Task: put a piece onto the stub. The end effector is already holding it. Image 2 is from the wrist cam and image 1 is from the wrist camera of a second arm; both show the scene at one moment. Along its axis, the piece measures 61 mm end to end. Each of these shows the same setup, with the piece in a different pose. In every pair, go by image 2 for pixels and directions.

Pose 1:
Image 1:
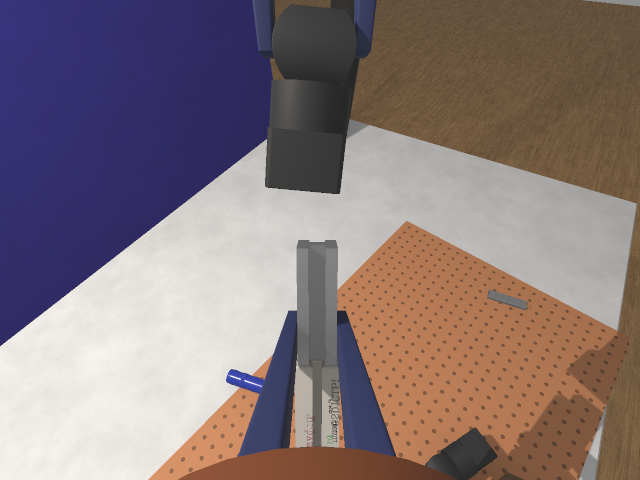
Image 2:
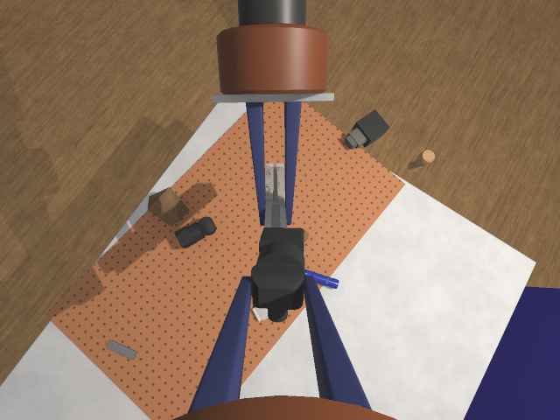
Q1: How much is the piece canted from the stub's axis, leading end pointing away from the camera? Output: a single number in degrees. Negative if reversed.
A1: 6
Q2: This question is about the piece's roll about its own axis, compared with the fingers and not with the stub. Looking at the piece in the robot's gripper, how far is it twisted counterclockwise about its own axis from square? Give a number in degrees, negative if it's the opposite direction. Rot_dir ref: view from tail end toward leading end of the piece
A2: 0
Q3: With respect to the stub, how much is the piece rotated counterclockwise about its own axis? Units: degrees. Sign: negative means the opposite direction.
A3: 0
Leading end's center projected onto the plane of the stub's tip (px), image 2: (282, 228)

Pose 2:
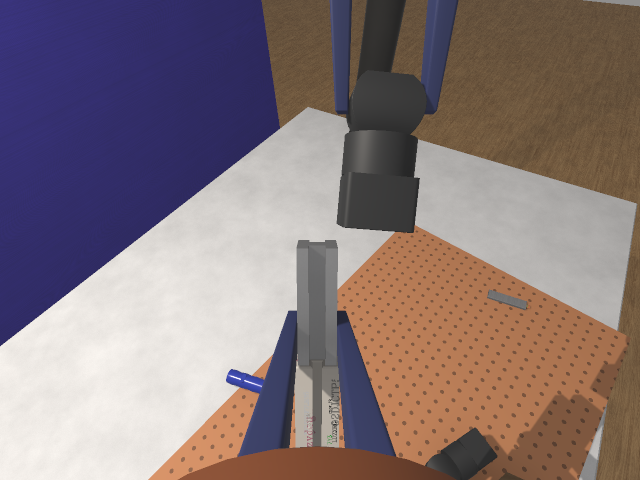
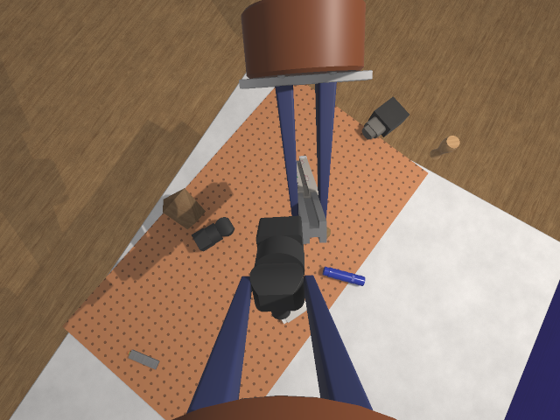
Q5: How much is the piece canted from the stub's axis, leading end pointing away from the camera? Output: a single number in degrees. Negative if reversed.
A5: -6
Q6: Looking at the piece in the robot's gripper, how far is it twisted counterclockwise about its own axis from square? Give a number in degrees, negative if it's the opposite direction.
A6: 5
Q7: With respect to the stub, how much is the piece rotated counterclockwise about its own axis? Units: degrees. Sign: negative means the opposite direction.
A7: 2
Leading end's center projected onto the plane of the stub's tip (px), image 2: (281, 228)

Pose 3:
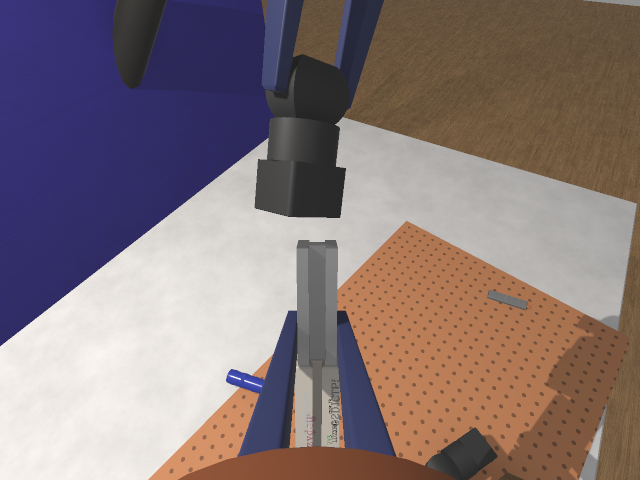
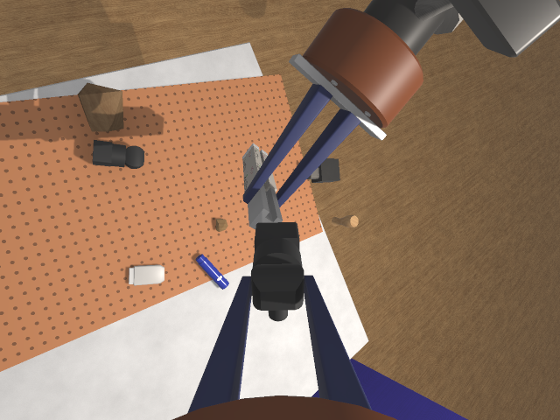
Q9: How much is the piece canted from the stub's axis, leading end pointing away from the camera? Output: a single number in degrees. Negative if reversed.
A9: 3
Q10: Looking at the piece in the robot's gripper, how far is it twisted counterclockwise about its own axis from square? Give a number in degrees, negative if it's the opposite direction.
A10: 0
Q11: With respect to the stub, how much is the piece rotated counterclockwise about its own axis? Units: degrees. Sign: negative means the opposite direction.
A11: 39
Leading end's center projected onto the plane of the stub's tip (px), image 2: (274, 230)

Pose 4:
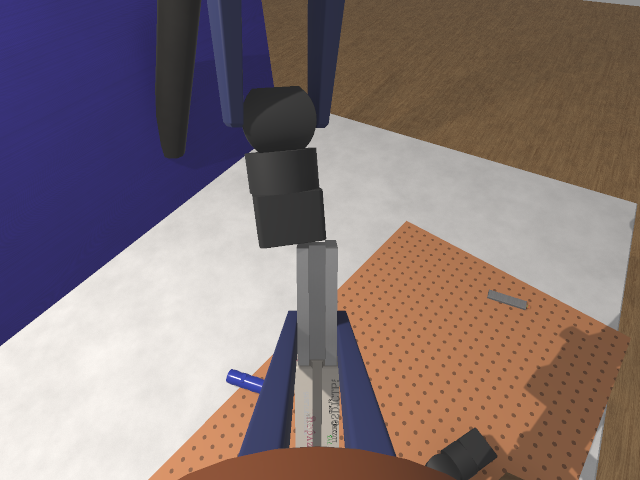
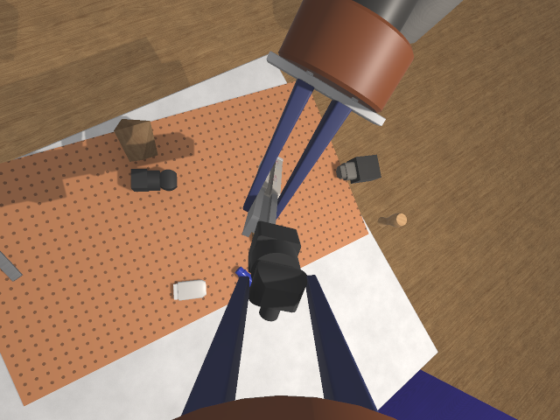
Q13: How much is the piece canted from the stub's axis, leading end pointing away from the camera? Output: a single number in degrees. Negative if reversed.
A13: 3
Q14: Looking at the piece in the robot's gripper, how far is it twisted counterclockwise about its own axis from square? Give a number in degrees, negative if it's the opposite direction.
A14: -17
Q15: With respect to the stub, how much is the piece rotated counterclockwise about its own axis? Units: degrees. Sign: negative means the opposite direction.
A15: 11
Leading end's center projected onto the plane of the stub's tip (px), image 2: (272, 240)

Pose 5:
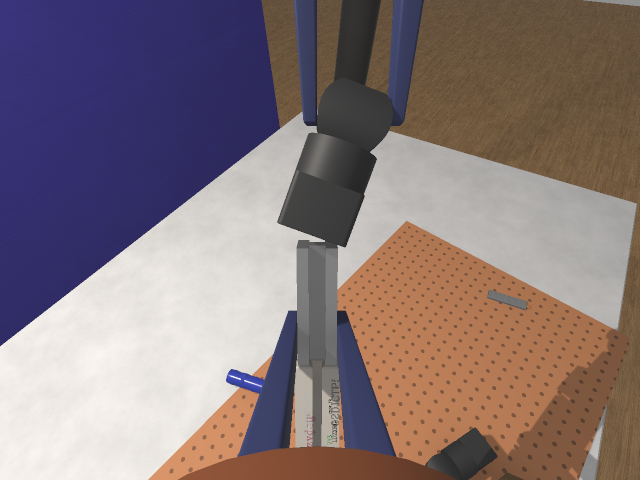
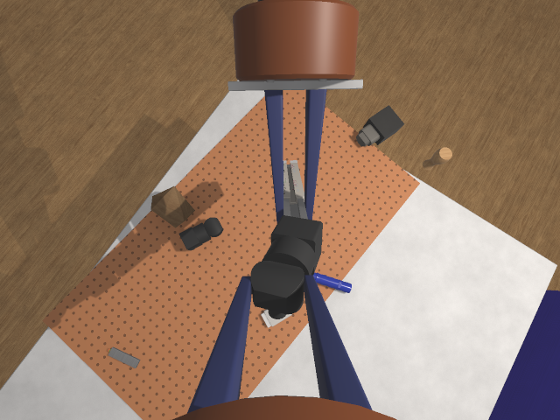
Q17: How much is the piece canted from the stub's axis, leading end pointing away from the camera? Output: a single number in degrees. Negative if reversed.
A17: -4
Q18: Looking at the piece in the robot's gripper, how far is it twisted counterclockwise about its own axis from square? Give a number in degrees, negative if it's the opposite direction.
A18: 1
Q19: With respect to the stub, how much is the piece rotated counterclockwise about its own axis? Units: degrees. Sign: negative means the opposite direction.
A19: 0
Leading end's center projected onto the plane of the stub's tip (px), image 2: (301, 230)
